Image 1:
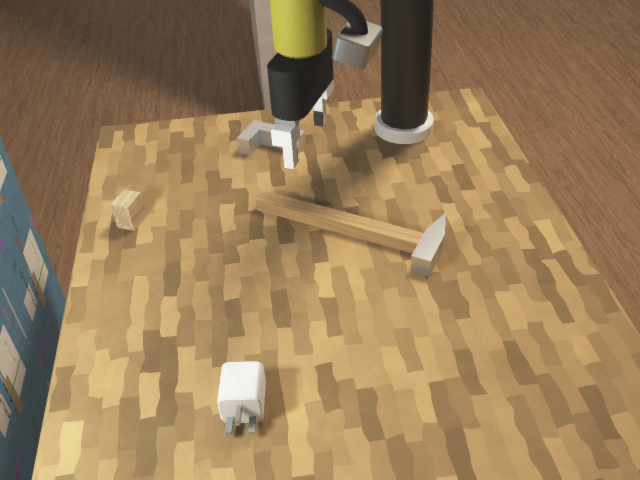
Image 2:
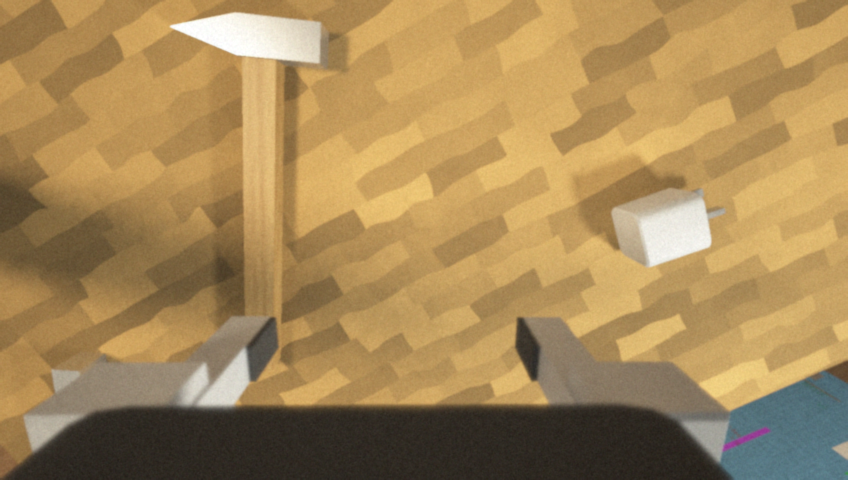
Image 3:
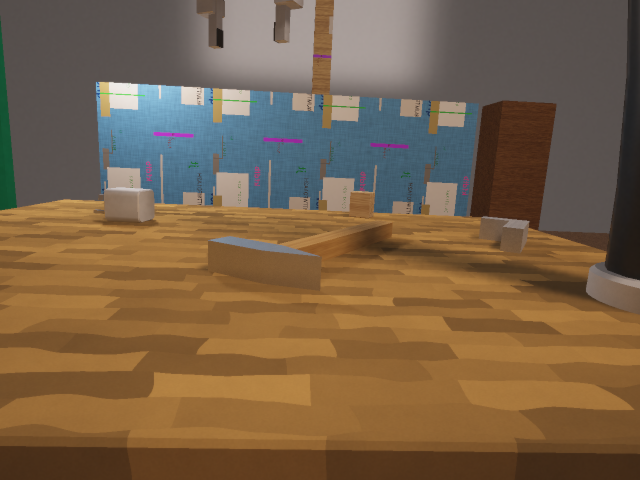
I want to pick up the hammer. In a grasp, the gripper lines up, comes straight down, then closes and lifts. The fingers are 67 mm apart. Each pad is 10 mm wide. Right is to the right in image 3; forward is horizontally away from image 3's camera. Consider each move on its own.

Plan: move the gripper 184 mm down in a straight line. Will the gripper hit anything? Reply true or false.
false

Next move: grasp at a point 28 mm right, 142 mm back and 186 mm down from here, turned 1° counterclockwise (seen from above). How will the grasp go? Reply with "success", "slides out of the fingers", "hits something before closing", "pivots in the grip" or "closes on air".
hits something before closing

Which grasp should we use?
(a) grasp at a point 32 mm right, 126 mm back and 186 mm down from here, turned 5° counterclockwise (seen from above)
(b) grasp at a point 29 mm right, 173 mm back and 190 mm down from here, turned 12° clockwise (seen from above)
(a)

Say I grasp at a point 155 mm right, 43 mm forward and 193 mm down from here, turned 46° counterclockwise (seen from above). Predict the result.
It swings in the fingers, since they grip too far from its center of mass.

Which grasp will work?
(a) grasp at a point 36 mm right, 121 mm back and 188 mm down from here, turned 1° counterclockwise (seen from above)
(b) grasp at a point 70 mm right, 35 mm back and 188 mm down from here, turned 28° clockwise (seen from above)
(a)

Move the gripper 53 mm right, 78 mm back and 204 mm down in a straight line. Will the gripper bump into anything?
Yes.
